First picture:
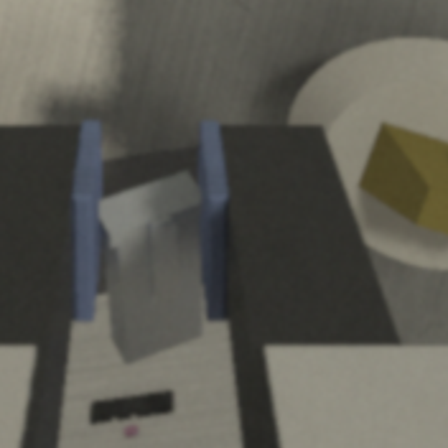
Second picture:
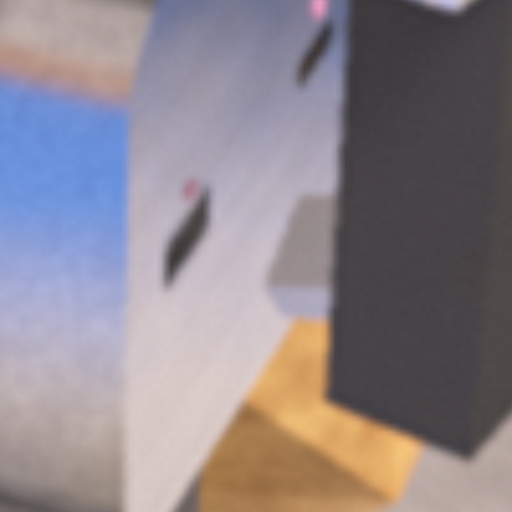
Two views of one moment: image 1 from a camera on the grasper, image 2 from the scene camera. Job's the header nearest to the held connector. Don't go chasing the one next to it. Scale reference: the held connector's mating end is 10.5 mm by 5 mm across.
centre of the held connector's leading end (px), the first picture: (157, 337)
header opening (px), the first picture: (131, 407)
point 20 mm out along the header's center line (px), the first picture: (106, 264)
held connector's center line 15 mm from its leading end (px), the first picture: (152, 249)
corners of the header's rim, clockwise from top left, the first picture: (90, 400), (174, 388), (174, 413), (88, 425)
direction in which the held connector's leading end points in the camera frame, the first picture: [0.04, 0.85, 0.52]
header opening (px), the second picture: (187, 237)
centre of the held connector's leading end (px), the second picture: (290, 256)
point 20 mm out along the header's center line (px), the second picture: (392, 291)
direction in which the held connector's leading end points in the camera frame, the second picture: [-0.79, 0.00, 0.62]
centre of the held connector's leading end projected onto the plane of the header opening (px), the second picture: (166, 223)
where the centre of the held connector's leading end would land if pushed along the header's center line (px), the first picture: (172, 424)

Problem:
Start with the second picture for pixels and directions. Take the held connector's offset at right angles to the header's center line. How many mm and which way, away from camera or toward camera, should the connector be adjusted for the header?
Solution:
7 mm away from the camera.

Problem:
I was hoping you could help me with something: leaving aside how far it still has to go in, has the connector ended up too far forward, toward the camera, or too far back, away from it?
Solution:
forward

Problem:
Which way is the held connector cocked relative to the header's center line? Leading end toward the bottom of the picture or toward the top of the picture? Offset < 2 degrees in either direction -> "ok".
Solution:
down

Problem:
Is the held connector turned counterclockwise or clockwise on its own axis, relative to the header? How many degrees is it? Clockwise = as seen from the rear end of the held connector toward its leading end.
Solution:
21.7 degrees counterclockwise

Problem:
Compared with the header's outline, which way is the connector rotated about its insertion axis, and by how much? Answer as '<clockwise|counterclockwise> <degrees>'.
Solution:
counterclockwise 21.7

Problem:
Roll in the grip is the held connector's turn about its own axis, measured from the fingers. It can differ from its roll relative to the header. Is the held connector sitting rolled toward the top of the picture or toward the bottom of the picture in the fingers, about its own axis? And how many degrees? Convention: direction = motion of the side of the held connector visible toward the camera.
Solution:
23.8 degrees down

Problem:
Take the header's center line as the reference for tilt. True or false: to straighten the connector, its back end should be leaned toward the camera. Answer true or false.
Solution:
false

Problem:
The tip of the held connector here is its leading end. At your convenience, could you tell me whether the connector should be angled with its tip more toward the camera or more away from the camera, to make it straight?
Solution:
Toward

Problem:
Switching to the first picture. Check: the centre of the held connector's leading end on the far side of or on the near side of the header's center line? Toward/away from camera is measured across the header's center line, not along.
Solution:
near side
